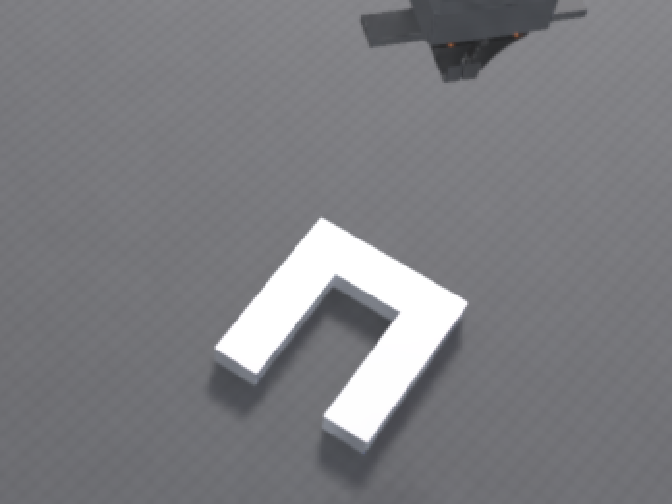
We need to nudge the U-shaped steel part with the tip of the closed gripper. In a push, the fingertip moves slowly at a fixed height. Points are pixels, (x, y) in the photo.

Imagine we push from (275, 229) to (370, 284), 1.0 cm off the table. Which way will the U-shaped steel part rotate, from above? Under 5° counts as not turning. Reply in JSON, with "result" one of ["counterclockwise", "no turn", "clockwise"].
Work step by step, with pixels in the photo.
In the photo, it goes mostly right.
The center of mass is at (348, 323).
The push's line passes above the center of mass.
Pushing right, above the center of mass, turns it clockwise.
Answer: {"result": "clockwise"}
